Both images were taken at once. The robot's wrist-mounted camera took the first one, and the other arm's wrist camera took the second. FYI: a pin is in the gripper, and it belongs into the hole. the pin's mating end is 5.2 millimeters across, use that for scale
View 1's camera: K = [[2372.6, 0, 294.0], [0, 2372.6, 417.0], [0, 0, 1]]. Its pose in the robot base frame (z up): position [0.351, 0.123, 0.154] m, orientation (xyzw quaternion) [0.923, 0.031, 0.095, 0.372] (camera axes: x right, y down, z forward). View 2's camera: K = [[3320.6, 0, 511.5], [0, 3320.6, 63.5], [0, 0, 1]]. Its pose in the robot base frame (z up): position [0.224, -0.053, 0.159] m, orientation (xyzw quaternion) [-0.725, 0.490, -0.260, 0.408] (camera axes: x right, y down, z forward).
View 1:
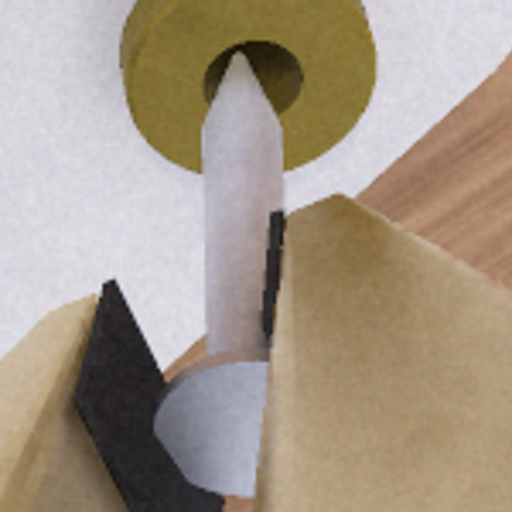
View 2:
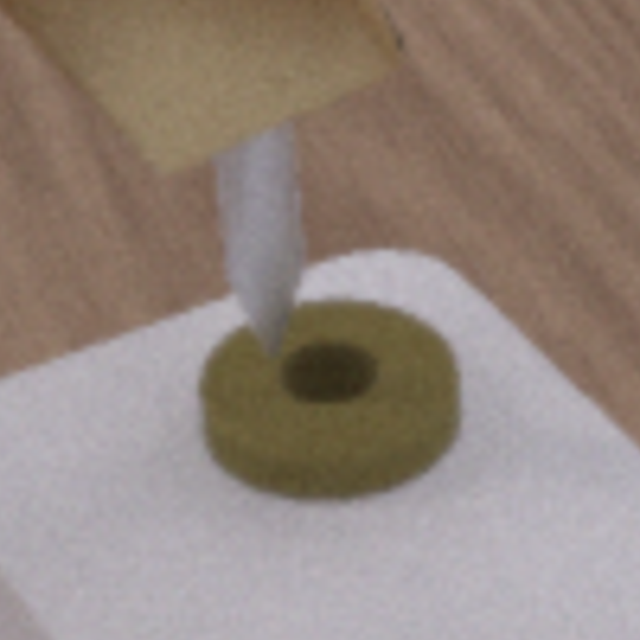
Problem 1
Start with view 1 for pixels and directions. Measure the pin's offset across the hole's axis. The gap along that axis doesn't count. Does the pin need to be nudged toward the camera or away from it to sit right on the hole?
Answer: Away from it
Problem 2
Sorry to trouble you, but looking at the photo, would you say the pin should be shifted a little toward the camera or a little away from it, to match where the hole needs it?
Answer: away
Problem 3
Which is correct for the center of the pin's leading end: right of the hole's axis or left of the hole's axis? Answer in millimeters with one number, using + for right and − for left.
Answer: -0.5
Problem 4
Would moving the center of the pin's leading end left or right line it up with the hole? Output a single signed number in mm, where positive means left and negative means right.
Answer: -0.5
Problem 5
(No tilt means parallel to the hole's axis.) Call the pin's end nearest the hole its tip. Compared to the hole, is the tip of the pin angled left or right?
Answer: Right.
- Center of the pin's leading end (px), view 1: (238, 57)
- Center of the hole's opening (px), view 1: (253, 82)
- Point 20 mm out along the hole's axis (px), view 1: (297, 272)
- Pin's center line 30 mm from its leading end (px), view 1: (251, 380)
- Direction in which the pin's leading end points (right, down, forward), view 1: [-0.04, -0.73, 0.68]
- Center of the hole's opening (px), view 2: (329, 372)
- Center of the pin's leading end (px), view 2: (272, 354)
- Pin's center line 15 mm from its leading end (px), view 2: (258, 184)
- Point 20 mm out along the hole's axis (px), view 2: (312, 121)
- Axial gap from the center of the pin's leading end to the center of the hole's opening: 1.8 mm
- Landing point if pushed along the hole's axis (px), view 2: (273, 375)
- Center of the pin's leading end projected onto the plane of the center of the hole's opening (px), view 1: (235, 41)
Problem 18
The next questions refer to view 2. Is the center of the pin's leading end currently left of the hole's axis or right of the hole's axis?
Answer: Left
